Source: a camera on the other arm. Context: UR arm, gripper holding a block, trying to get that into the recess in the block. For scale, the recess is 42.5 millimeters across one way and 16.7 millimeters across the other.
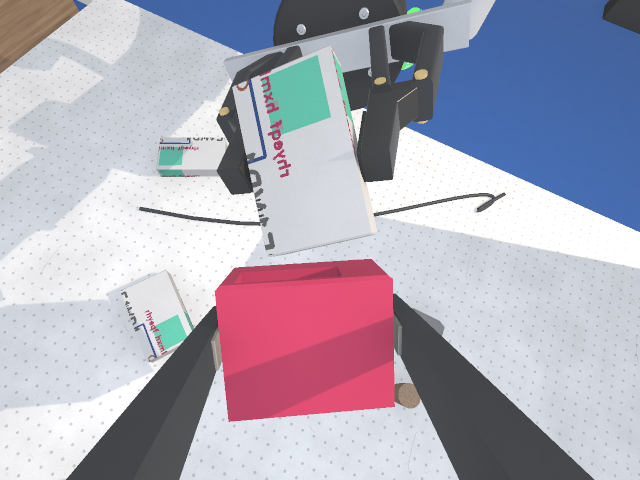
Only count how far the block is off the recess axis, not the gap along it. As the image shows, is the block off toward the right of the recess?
Yes

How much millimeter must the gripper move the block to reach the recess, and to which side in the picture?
13.8 mm to the left

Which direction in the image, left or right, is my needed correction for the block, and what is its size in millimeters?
Left, 13.8 mm

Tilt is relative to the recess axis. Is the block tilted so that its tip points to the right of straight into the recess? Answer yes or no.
yes

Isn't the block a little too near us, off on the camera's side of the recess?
Yes

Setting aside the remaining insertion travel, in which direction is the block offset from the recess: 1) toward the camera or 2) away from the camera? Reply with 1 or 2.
1

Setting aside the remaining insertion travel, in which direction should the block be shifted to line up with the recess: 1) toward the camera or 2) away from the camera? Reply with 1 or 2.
2

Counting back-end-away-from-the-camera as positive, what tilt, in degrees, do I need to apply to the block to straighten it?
-12 degrees

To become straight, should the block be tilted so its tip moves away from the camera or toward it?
It should be tilted so its tip moves away from the camera.
